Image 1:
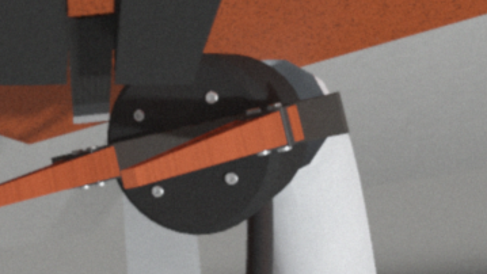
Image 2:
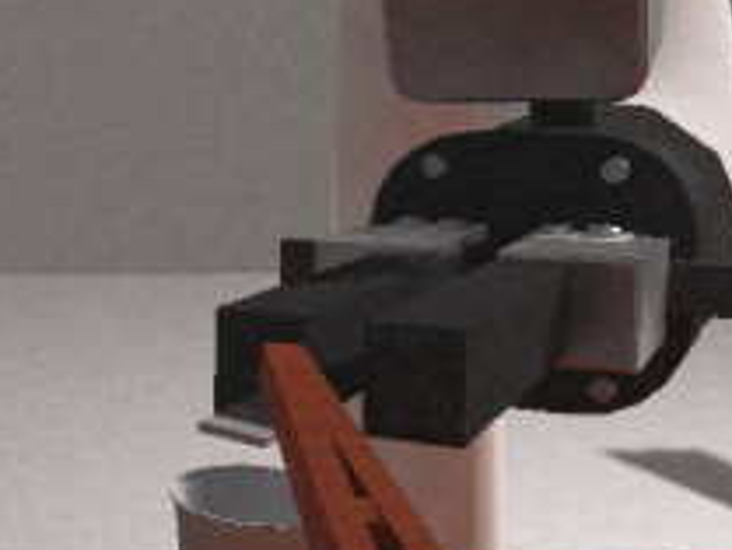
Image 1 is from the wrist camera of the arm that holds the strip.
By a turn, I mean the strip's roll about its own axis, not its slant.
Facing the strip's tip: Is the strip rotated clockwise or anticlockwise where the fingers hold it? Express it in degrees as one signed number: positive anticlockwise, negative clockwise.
-6.2
